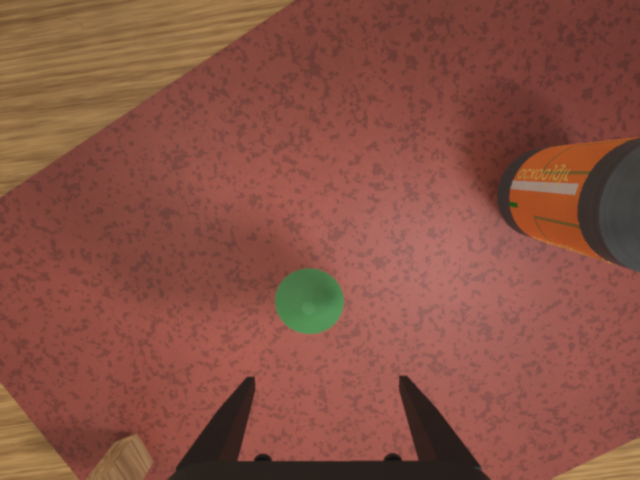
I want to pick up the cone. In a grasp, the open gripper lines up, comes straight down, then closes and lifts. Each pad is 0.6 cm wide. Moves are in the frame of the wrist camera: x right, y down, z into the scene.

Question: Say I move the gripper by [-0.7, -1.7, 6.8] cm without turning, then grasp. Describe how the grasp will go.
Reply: It slips out of the fingers as they lift.
